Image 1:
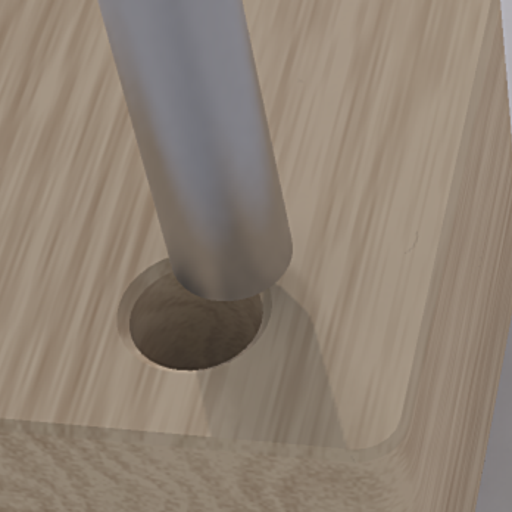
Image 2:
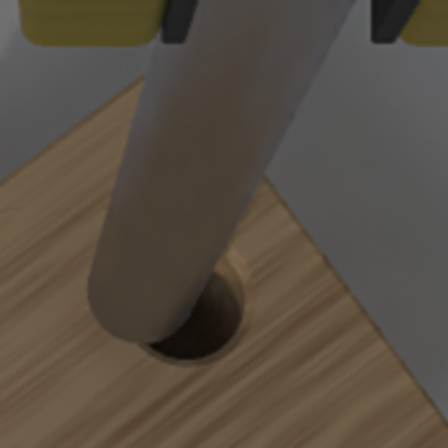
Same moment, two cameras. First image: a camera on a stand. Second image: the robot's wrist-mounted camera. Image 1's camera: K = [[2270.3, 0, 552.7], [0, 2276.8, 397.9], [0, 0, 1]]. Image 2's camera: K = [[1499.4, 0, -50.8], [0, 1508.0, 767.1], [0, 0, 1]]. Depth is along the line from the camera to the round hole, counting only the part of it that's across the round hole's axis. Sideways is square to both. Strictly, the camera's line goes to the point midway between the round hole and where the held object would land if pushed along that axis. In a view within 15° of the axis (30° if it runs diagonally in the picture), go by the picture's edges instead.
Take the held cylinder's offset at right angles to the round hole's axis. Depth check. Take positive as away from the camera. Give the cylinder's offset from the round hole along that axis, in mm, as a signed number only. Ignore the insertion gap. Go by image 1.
+3
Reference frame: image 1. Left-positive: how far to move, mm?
5 mm
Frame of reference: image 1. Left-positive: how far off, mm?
-5 mm
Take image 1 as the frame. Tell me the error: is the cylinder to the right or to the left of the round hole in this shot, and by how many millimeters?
To the right, 5 millimeters
